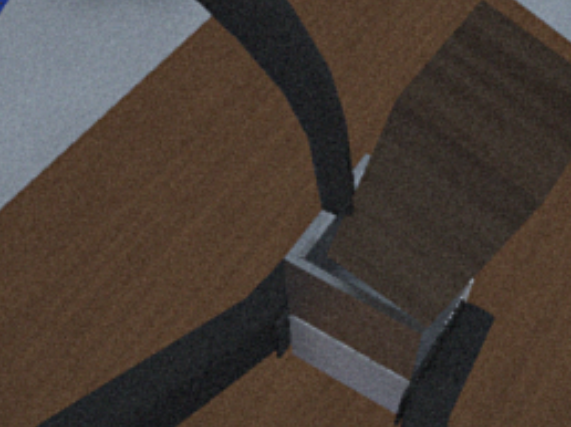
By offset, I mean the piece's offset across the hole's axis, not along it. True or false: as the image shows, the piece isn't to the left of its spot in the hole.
True
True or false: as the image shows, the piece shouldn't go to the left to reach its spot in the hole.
False
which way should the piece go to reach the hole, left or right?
left
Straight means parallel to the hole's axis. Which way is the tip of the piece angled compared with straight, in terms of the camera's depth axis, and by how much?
Away from the camera, 5°
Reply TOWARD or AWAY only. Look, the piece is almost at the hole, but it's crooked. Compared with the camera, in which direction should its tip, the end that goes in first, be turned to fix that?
TOWARD
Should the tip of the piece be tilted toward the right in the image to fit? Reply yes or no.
yes
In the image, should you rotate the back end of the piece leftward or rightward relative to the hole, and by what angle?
Leftward, 11°
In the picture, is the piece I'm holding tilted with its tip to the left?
Yes
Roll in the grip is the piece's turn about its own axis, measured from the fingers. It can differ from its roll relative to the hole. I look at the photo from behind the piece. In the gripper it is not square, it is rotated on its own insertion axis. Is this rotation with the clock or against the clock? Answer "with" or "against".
with
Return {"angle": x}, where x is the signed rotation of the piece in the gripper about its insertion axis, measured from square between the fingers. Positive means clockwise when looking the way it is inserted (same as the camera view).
{"angle": 32}
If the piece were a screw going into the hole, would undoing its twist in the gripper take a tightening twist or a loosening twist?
It would take a loosening twist of 32 degrees.
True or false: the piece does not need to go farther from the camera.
False
